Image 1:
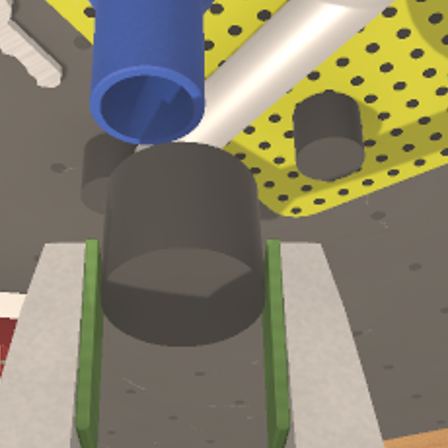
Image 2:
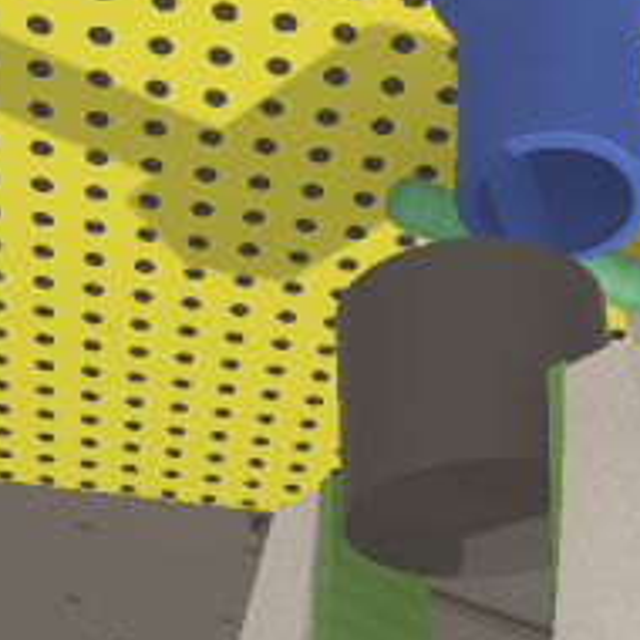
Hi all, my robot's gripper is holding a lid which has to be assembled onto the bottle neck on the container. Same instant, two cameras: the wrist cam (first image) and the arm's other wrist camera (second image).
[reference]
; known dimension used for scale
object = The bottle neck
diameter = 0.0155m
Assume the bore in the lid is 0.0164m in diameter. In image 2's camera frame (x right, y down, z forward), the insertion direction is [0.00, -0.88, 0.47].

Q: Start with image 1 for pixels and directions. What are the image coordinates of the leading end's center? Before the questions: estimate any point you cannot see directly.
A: (181, 196)
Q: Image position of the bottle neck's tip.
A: (147, 109)
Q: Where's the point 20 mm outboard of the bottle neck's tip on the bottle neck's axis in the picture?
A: (144, 233)
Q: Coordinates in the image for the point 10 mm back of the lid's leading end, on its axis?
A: (182, 254)
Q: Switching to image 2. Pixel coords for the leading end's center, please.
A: (470, 313)
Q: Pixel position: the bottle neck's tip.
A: (553, 204)
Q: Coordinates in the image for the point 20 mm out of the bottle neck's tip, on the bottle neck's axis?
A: (559, 417)
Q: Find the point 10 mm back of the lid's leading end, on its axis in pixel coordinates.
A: (479, 431)
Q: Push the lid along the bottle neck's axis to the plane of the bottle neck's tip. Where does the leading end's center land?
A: (470, 200)
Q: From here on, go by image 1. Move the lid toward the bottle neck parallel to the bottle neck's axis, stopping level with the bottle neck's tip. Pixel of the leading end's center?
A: (181, 132)
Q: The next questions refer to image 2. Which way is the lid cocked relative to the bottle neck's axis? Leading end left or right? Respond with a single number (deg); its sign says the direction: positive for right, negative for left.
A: -4
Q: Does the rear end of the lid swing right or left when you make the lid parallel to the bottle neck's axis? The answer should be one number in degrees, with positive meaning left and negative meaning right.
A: 4
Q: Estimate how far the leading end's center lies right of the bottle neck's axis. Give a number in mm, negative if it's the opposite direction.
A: -6.5
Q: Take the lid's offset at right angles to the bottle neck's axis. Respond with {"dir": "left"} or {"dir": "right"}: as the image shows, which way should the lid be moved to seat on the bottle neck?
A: {"dir": "right"}
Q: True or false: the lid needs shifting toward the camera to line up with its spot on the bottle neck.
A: False
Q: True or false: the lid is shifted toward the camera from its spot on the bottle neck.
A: True
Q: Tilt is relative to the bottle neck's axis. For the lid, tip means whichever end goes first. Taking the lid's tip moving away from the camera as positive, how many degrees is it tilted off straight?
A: -5°
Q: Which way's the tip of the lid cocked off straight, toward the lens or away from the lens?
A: Toward
